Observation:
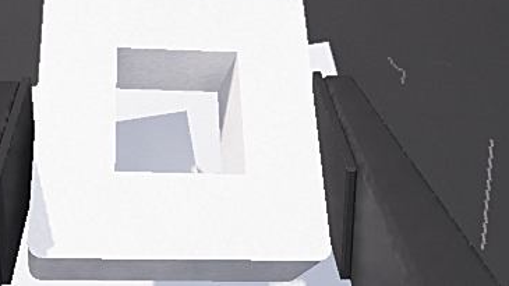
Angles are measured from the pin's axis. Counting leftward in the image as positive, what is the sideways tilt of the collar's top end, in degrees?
-8°

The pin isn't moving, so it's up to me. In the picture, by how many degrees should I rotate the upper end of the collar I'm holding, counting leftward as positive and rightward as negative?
8°

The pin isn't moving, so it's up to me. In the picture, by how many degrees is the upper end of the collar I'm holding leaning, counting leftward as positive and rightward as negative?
-8°

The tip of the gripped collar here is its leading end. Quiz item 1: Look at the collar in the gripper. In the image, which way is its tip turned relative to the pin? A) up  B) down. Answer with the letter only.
B

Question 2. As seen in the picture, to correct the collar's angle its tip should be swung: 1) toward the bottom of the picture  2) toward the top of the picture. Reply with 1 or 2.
2

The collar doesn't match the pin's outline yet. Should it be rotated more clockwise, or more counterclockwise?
It should be rotated more counterclockwise.

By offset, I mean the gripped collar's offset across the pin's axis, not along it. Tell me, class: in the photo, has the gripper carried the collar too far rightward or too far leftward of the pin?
It has carried it too far rightward.

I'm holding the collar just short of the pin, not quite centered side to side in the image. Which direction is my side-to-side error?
Rightward.
